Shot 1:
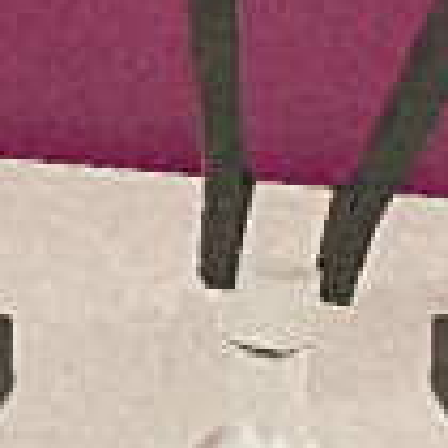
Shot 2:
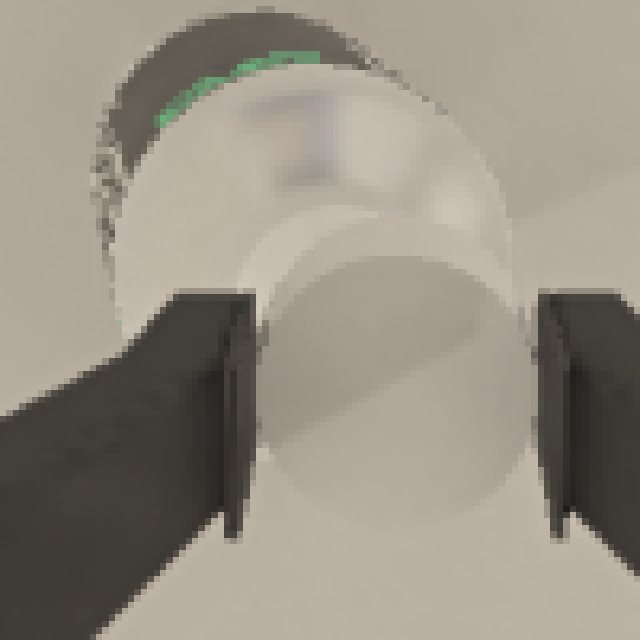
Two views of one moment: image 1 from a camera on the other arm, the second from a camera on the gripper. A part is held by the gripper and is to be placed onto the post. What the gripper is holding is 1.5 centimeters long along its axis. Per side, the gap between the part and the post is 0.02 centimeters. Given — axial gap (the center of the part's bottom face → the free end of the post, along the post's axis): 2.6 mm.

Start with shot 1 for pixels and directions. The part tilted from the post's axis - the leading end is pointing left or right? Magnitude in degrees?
left, 8 degrees
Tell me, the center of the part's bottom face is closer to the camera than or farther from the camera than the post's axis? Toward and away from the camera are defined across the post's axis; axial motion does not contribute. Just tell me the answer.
closer
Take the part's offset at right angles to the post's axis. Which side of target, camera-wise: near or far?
Near.
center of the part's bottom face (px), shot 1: x=262, y=333
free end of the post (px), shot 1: x=270, y=343
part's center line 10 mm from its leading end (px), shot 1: x=272, y=288
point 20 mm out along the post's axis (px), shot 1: x=276, y=253
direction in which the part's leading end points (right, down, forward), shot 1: [-0.19, 0.92, 0.34]
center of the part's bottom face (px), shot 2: x=396, y=343
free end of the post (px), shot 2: x=362, y=349
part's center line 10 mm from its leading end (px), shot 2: x=396, y=376
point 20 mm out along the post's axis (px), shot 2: x=402, y=417
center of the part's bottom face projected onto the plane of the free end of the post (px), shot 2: x=391, y=335
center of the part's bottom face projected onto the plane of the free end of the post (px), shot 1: x=262, y=344
